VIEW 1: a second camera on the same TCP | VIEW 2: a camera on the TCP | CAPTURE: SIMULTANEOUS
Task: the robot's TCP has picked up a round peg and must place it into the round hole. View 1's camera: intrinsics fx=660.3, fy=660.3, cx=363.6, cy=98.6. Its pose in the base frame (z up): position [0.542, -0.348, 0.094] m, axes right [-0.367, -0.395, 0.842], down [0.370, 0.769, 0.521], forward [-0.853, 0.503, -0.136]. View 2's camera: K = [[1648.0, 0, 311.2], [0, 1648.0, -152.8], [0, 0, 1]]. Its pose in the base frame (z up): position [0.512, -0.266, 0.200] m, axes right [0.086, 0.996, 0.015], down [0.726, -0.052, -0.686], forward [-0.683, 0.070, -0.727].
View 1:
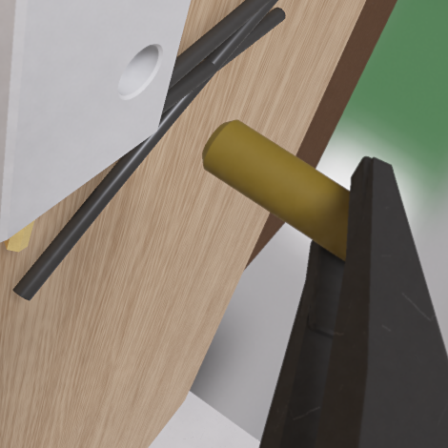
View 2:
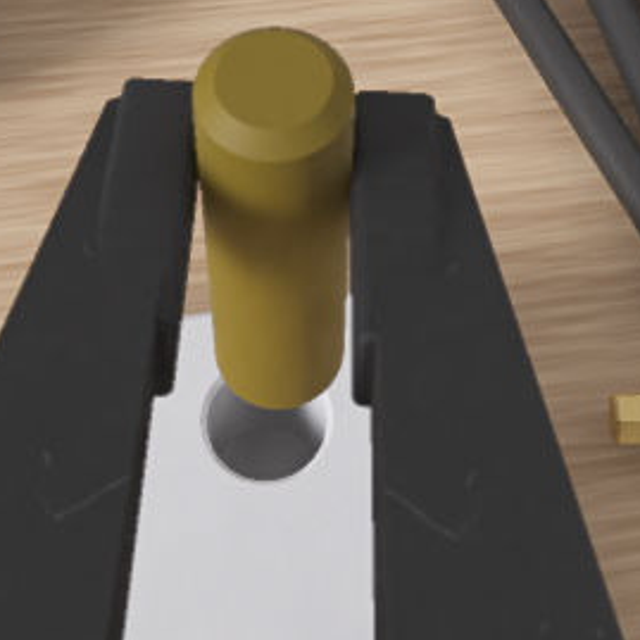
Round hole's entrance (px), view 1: (141, 72)
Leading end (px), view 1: (215, 140)
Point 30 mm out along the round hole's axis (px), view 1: (255, 145)
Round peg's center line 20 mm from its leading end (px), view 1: (295, 192)
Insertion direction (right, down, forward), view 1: [-0.84, -0.52, 0.14]
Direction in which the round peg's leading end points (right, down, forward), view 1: [-0.85, -0.51, 0.15]
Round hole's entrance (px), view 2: (266, 418)
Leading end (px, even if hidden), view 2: (279, 354)
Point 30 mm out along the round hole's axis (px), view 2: (265, 278)
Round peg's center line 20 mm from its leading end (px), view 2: (277, 248)
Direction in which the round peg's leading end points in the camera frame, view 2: [0.00, 0.68, 0.73]
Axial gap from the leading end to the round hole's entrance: 23.1 mm
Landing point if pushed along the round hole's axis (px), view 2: (279, 456)
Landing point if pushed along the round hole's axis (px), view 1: (126, 82)
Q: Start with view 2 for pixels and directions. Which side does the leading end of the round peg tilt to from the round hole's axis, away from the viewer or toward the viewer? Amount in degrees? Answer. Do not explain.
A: 0 degrees
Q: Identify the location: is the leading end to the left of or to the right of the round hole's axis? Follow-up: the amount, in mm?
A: 1.3 mm right
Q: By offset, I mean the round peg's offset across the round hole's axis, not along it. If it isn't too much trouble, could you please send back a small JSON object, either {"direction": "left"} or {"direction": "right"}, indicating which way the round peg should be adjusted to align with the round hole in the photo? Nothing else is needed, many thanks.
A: {"direction": "left"}
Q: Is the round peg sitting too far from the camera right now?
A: No
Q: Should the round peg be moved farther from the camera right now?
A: Yes
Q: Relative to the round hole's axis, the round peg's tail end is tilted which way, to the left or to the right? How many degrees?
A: 1 degree left
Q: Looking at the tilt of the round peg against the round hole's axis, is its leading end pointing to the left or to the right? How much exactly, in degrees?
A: 1 degree right
